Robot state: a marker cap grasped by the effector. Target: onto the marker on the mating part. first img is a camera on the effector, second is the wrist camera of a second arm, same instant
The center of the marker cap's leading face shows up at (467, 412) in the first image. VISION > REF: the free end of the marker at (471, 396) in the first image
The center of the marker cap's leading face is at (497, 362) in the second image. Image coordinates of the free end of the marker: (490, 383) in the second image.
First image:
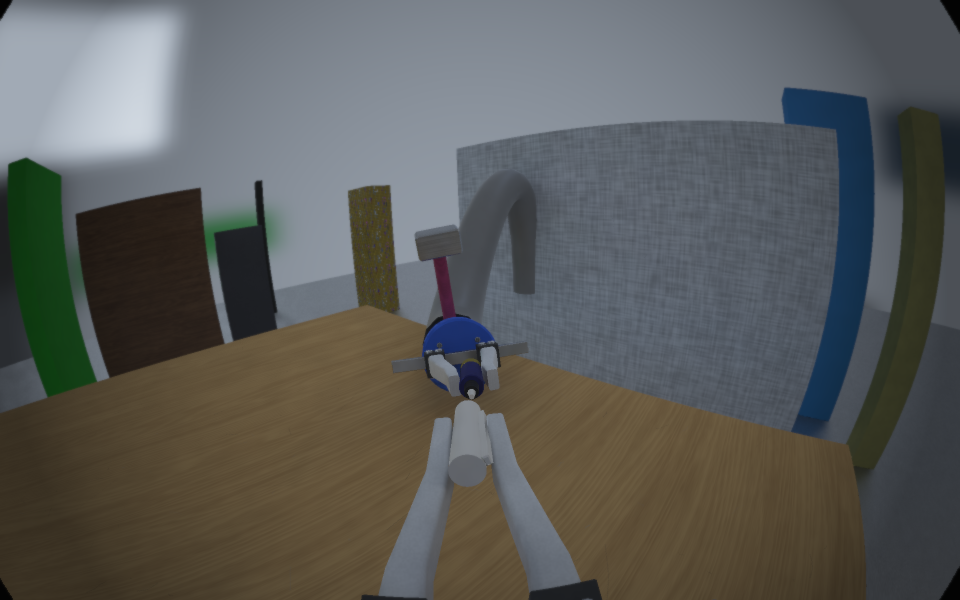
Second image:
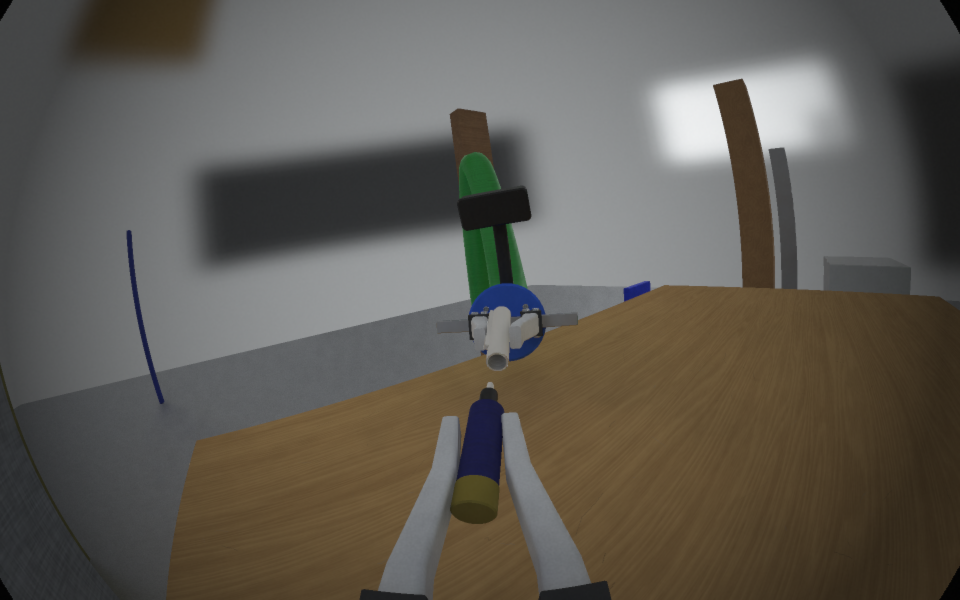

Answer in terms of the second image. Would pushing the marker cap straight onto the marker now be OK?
No. Shift the marker cap 2.2 mm left and 0.8 mm towards the camera. Then slide it straight on.
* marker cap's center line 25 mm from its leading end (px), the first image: (467, 432)
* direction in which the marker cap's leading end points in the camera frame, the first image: [-0.02, -0.02, 1.00]
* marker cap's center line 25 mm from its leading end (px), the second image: (499, 338)
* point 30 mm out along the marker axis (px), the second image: (494, 350)
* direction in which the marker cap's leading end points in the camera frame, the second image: [-0.11, 0.40, -0.91]
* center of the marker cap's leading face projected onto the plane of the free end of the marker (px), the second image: (494, 385)
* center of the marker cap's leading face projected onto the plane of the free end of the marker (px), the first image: (468, 399)
